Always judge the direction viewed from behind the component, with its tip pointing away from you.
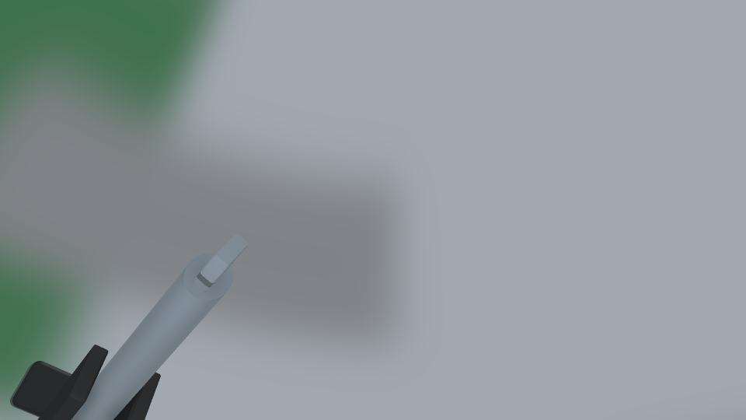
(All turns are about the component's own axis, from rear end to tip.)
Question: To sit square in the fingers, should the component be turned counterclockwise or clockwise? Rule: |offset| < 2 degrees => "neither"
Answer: Clockwise
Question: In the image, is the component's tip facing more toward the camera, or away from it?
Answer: Toward
